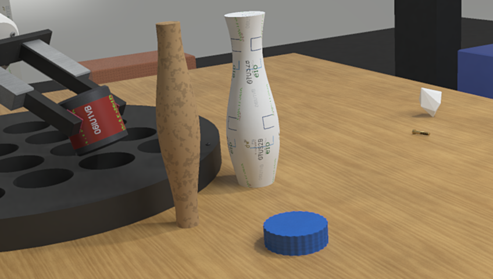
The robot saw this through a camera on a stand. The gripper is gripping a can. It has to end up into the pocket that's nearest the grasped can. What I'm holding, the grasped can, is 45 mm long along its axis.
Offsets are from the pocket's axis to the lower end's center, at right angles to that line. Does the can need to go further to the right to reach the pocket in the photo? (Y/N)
Y

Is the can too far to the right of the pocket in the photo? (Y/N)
N

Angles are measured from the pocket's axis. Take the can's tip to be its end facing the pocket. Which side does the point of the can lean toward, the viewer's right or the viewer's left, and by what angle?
The viewer's right, 15°

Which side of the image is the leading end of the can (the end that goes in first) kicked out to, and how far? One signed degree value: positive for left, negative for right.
-15°

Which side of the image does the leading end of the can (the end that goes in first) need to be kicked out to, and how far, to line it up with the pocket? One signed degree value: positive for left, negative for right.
15°

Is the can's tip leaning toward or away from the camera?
It's leaning toward the camera.

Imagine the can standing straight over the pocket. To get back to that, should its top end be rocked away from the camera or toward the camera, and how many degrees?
Toward the camera, 13 degrees.

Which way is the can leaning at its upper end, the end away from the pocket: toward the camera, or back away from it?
Back away from it
